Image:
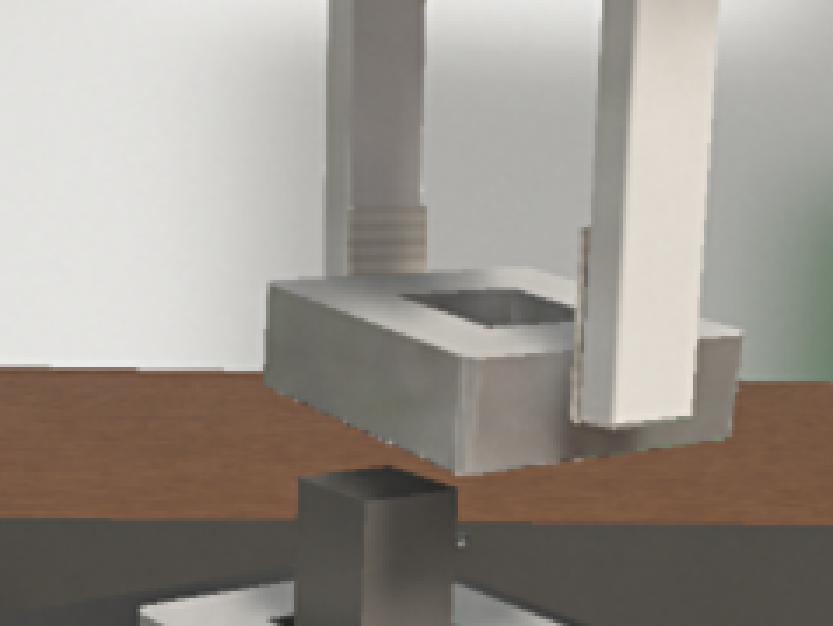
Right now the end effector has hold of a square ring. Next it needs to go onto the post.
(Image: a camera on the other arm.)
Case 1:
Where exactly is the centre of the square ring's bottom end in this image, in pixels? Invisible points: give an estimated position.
[492, 410]
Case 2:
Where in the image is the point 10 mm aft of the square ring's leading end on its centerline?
[498, 339]
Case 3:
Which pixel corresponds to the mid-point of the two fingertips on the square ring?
[489, 391]
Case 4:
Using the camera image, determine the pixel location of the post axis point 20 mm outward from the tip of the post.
[384, 332]
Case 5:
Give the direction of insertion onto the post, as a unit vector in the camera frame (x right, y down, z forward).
[-0.04, 0.96, 0.29]
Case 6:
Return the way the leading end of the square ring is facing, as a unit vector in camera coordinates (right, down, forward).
[-0.08, 0.93, 0.35]
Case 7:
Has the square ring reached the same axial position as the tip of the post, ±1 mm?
No
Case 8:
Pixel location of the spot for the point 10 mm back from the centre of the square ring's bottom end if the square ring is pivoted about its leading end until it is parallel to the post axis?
[496, 338]
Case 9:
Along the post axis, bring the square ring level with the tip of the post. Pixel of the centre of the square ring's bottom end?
[488, 467]
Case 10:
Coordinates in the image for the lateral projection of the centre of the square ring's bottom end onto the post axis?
[380, 422]
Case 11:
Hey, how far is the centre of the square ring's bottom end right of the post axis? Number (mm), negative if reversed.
14.9
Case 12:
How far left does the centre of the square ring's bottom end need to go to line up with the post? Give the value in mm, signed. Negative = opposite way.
14.9
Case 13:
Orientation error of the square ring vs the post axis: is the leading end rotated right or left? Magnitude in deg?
Left, 2°
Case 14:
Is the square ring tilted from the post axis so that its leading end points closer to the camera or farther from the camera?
Farther
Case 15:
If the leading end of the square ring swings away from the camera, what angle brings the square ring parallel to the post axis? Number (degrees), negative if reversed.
-4
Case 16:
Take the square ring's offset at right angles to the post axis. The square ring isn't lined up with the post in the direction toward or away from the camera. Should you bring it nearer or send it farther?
Nearer
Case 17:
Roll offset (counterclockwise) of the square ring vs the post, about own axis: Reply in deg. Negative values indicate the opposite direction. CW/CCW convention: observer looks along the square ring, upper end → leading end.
-2
